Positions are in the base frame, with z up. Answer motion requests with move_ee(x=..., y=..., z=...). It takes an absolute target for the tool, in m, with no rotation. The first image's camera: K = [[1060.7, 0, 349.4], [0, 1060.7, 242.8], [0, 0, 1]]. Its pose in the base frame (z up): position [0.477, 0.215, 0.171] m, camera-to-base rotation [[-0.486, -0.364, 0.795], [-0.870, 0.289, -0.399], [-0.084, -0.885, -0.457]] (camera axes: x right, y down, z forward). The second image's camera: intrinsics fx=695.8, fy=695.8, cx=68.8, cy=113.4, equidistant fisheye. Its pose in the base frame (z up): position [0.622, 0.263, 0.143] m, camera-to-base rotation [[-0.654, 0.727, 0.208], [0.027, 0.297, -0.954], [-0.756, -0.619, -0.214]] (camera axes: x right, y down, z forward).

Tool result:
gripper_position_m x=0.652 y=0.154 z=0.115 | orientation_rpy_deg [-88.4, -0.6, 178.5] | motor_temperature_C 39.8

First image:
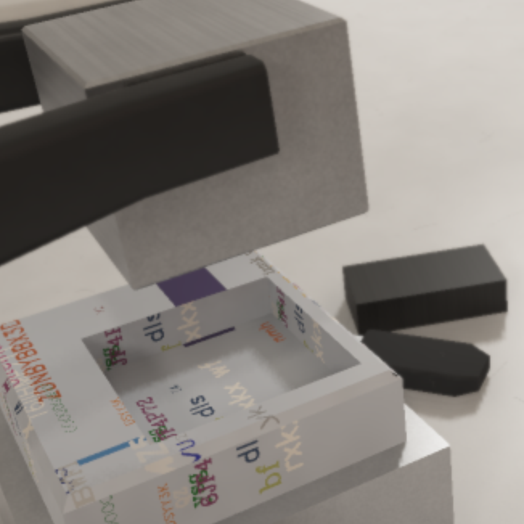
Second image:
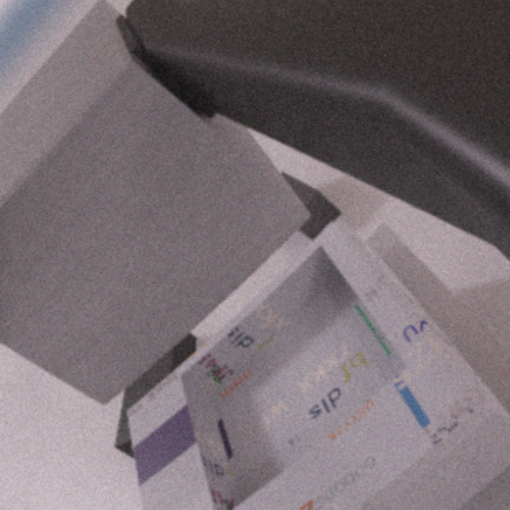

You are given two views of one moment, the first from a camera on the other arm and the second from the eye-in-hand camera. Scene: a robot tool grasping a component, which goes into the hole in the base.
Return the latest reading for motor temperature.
39.8 C

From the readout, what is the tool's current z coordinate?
0.115

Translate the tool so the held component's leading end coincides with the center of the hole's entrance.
move_ee(x=0.660, y=0.155, z=0.079)

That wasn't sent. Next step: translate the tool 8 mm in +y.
move_ee(x=0.652, y=0.162, z=0.115)
